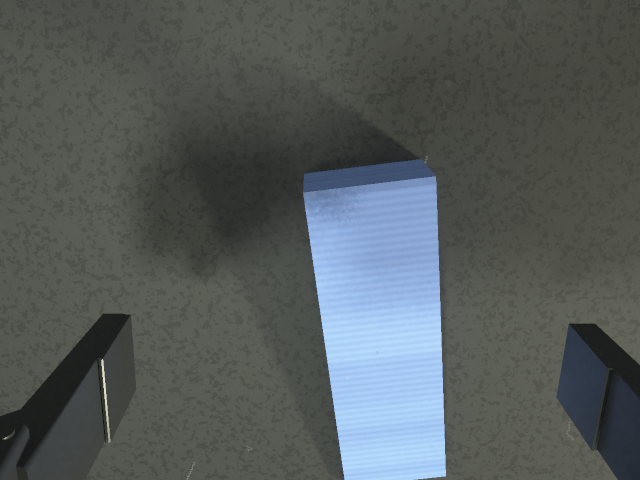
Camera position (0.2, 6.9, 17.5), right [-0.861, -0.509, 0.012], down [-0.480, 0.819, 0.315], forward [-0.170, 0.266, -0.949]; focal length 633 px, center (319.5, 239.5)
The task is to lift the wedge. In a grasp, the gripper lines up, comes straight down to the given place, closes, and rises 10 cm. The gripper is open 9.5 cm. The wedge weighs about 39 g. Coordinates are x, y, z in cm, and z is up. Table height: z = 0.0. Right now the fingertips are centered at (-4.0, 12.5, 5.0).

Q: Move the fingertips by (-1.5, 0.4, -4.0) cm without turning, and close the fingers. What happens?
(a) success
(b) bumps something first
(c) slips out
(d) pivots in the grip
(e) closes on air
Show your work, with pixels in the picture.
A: Open fingertips: (213, 319) and (542, 326)
Their height above the table: 0.9 cm
Way in: clear.
The fingers overlap it by 0.7 cm from their tips.
Width at the pads: 3.5 cm
Once gripped, the pads press on it about 5° from head-on.
Weight: about 39 g
Center of mass: (378, 304), 0.5 cm horizontally from the middle of where it's gripped
The pads can hold that.
Answer: a

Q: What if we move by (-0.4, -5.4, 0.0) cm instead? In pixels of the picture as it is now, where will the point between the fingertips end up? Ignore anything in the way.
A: (506, 155)

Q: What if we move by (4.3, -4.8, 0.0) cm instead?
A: (288, 59)
